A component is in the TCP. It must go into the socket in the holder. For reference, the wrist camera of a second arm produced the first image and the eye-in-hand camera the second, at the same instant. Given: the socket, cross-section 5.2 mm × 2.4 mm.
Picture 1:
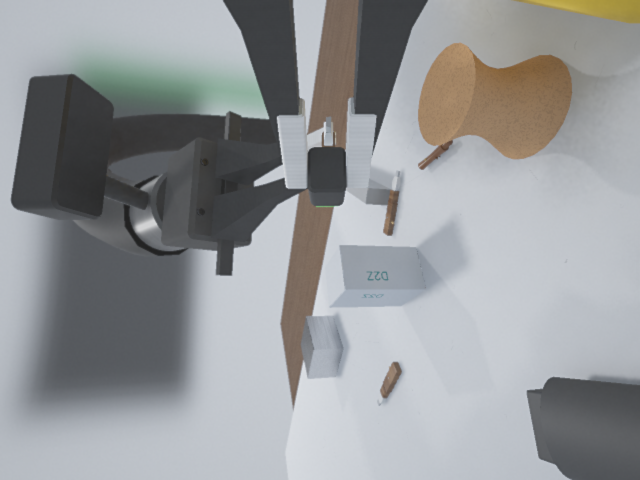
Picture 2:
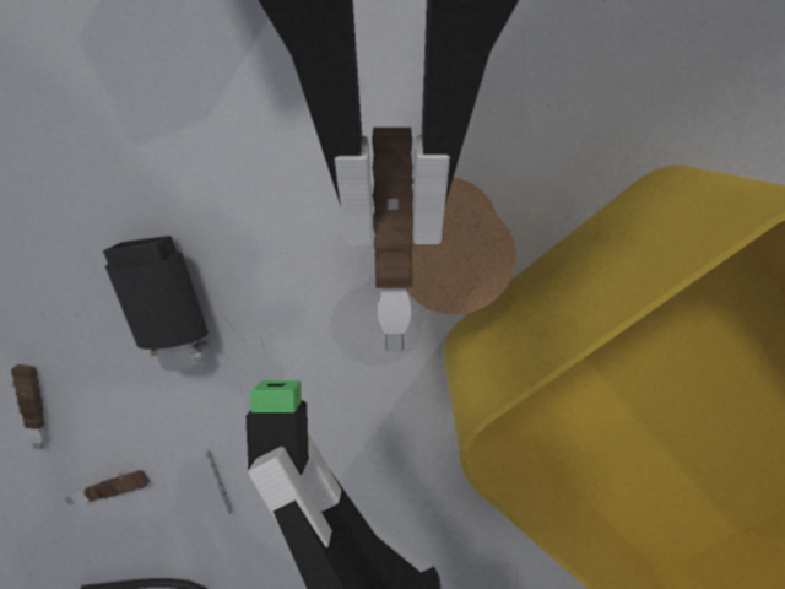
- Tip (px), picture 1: (328, 121)
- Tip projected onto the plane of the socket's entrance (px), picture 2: (395, 383)
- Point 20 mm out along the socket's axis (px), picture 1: (327, 205)
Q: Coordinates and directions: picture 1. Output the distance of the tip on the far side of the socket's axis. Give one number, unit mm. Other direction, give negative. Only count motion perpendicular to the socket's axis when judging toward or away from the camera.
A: 32
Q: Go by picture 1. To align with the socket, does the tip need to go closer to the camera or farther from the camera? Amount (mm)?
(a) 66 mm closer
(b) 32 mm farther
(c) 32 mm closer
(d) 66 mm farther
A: c
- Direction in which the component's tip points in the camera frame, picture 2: [0.01, 0.99, 0.10]
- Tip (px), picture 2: (394, 350)
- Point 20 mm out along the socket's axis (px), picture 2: (273, 311)
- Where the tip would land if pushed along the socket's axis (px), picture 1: (328, 110)
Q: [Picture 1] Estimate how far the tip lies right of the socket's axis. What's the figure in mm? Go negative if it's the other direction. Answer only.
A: 1
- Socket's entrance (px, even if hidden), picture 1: (327, 191)
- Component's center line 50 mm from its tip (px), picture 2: (392, 160)
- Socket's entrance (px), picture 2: (276, 385)
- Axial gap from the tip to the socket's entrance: 9 mm
